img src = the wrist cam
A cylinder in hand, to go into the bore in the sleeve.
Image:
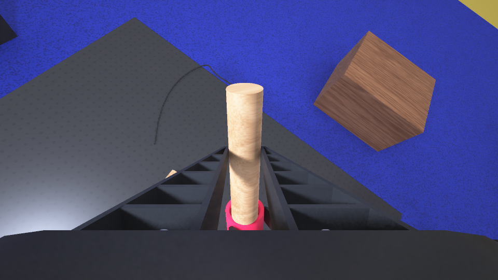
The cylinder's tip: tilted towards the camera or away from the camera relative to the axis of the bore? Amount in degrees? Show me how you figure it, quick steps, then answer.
If it were straight, the cylinder would be seen about 40° from end-on
It's seen about 41° from end-on
Its tail end leans 41 - 40 = 1° away from the camera, so its tip points towards the camera
=> towards, 1°
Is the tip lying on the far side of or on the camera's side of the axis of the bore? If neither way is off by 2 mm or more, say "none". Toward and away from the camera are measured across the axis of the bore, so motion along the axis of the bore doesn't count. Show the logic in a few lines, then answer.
Tip at (244, 214), bore at (244, 209)
Gap along the axis ≈ 4.4 mm
Pushed straight in, it lands at (244, 217)
Its miss has a component of 8.4 px towards the camera
Scale that way ≈ 0.85 px/mm
Offset = 8.4 / 0.85 = 9.9 mm
=> camera's side
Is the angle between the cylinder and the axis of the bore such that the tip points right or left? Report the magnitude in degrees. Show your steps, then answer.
Tip at (244, 214)
50 mm back along its center line: (244, 170)
If it were straight, that would be at (243, 171)
The difference has a component of 1.5 px right
At about 1.27 px/mm, that's 1.5 / 1.27 = 1.2 mm
Its tail end leans asin(1.2 / 50) = 1° that way, so its tip points left
=> left, 1°
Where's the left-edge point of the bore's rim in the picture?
(230, 209)
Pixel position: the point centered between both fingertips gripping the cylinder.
(244, 149)
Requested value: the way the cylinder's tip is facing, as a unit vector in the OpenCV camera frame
[0.00, 0.86, 0.52]
